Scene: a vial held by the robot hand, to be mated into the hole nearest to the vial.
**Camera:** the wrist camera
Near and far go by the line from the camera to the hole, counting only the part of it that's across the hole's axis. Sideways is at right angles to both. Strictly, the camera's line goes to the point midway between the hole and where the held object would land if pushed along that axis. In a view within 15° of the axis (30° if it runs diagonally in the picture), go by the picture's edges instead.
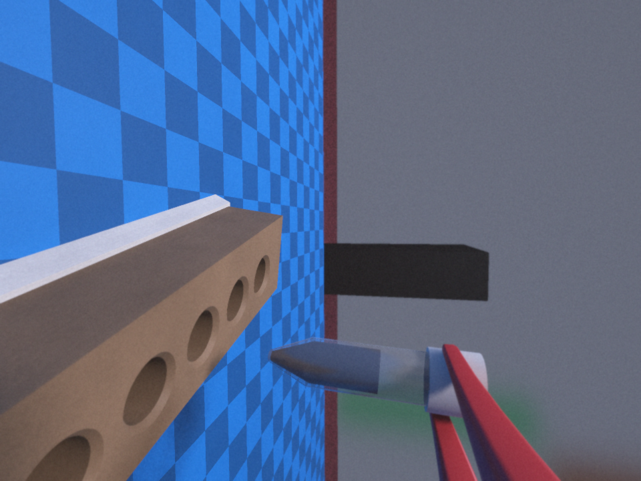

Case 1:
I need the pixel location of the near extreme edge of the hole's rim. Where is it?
(193, 333)
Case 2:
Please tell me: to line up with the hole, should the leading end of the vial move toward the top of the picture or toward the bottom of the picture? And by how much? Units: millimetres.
Up, 1.0 mm
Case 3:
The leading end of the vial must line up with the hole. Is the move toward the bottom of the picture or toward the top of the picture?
Up
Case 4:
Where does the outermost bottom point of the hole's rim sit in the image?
(195, 363)
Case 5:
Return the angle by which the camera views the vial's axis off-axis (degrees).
71°
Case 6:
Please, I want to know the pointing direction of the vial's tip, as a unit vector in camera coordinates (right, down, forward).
[-0.97, -0.06, 0.22]
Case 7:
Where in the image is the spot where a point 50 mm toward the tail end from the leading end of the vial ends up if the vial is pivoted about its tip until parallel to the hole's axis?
(426, 393)
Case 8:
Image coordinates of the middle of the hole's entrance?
(204, 336)
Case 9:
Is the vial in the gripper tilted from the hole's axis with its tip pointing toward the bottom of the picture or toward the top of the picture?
Down
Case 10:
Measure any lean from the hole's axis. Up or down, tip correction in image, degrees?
Up 5°
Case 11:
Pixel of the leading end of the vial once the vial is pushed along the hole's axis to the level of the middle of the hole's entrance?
(202, 339)
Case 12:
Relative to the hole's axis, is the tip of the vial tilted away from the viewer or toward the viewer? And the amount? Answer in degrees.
Away, 5°
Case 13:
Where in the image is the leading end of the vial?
(269, 355)
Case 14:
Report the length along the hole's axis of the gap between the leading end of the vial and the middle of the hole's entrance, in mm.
24.1 mm
